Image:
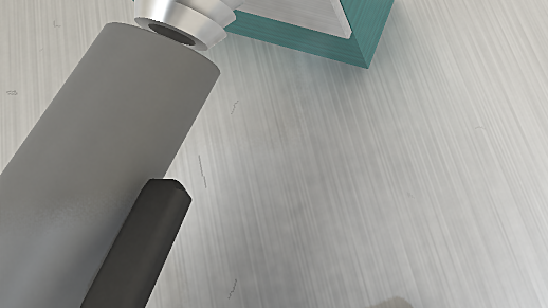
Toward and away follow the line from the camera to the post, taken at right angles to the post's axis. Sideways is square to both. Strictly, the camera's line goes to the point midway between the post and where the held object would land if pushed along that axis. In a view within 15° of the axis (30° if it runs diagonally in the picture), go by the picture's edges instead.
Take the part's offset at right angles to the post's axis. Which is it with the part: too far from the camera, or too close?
Too far from the camera, 2.1 mm.
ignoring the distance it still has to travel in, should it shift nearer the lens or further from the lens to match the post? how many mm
nearer the lens, 2.1 mm
